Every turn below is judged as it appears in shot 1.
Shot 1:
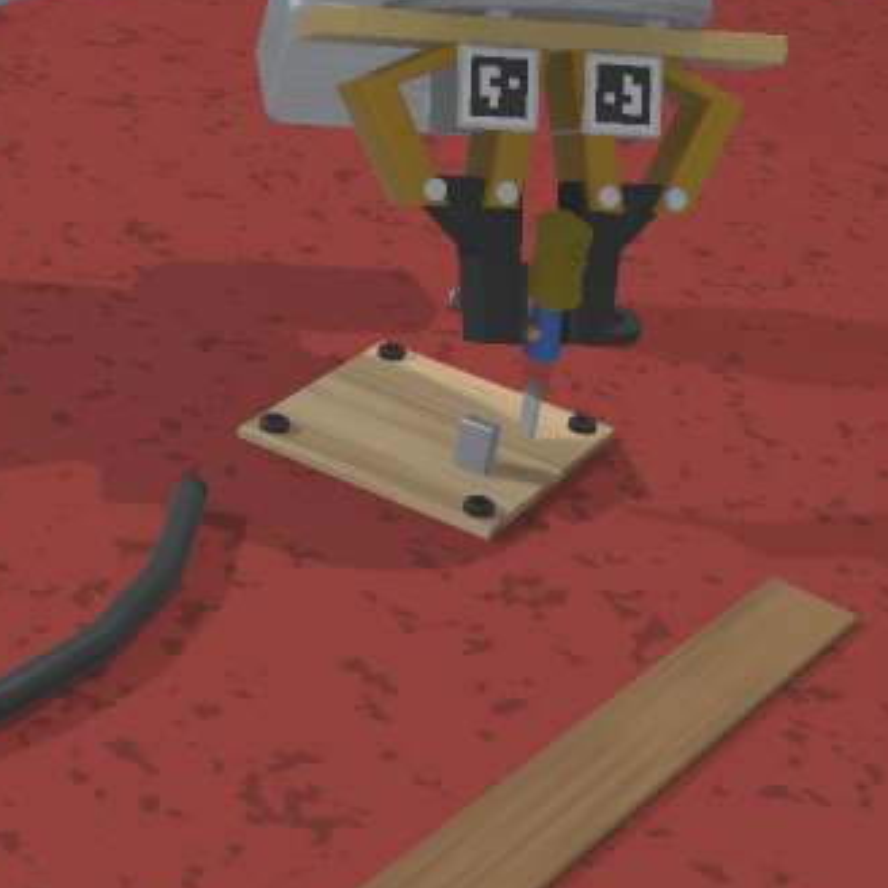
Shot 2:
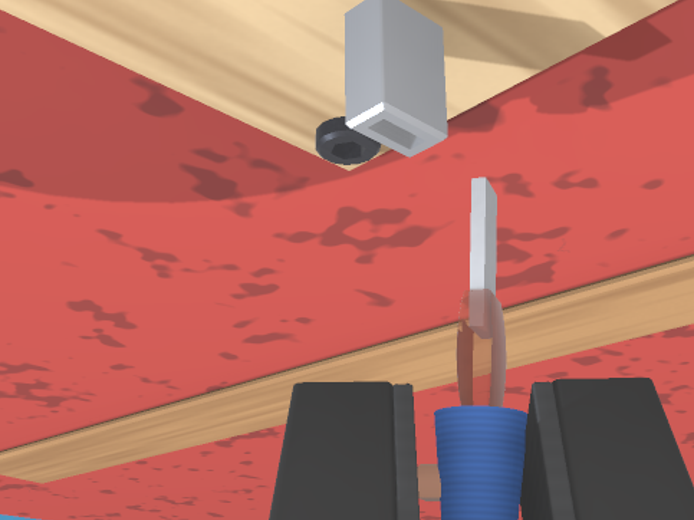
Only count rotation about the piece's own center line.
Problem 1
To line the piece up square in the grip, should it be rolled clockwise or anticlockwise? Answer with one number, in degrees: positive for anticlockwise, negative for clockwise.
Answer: -18
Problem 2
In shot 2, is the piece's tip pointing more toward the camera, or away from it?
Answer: away
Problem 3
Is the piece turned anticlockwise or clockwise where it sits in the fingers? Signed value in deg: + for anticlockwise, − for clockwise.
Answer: 18
